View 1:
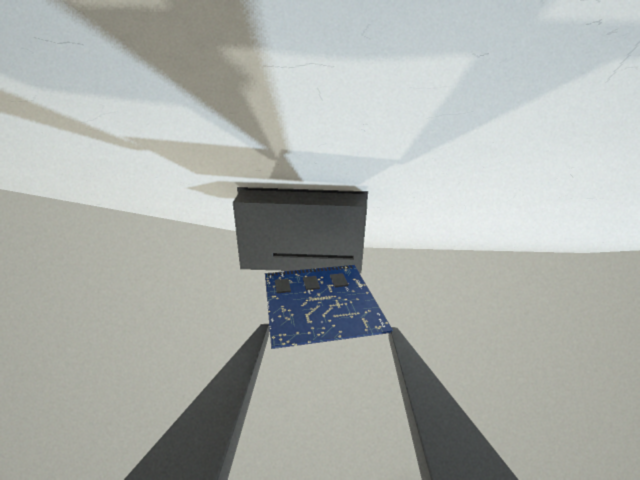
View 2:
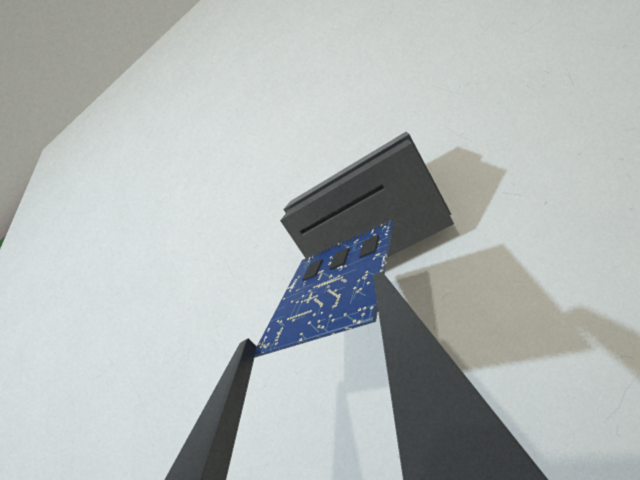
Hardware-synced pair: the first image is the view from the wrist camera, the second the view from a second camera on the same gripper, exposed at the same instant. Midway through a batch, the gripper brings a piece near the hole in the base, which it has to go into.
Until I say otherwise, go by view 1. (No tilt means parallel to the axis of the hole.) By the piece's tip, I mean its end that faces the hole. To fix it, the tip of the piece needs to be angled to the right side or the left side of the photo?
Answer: It needs to be angled to the right side.
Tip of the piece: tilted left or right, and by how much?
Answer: Left by 12°
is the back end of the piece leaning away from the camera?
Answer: no
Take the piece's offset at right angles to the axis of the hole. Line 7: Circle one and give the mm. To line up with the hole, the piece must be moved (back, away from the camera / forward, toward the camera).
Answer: Back, away from the camera, 7.9 mm
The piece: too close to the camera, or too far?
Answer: Too close
